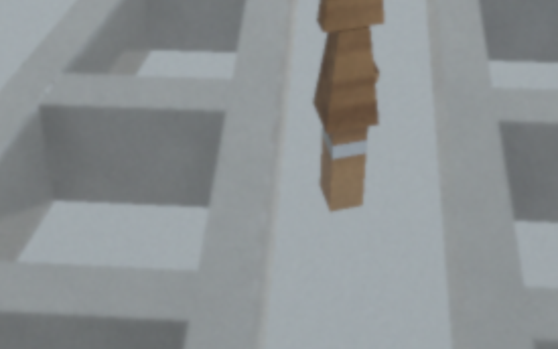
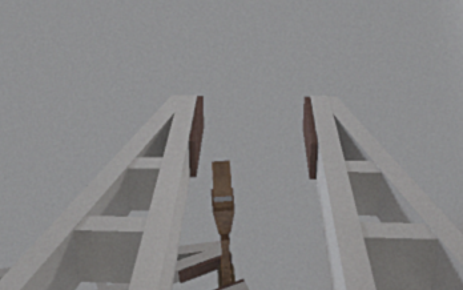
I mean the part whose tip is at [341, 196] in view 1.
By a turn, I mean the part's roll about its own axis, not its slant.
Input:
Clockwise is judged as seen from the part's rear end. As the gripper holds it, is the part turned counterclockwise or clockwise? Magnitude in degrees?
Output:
counterclockwise, 19.1°
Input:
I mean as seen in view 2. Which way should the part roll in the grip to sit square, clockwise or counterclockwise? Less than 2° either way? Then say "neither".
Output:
counterclockwise
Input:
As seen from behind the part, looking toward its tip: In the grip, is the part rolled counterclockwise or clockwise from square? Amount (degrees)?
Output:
counterclockwise, 19.1°
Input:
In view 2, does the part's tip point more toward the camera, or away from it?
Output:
toward
